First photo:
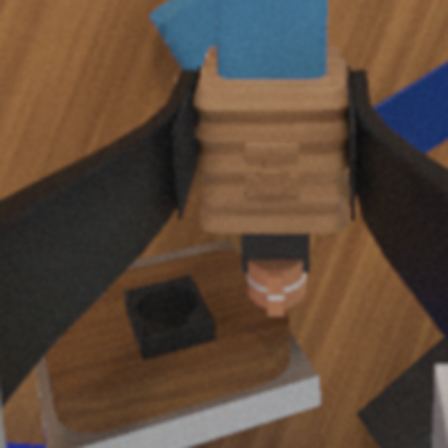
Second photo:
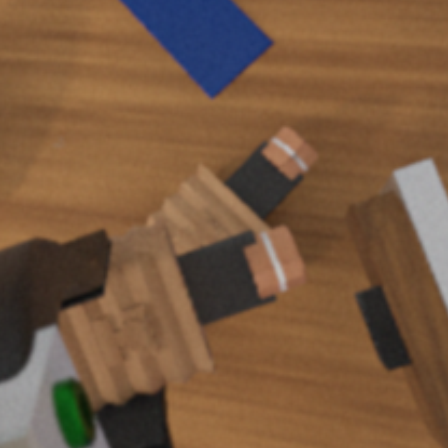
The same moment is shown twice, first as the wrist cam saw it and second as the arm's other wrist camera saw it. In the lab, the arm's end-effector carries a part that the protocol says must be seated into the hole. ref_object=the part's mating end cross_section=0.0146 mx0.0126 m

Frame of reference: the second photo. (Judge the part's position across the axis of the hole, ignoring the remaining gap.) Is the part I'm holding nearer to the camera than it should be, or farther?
It's nearer than it should be.
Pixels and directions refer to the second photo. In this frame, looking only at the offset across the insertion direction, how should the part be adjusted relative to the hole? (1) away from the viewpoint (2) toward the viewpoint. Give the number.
1
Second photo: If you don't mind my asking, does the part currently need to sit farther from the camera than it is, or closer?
farther
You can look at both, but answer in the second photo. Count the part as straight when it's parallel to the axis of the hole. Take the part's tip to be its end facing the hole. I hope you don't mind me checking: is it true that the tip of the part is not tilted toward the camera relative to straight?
Yes
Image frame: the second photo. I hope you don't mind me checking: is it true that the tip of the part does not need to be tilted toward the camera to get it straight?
No
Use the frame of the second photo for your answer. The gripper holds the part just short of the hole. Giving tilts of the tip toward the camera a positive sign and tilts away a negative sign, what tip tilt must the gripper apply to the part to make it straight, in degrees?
+6°
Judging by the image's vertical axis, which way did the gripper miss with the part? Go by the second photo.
Up
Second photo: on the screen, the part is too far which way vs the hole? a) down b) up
b
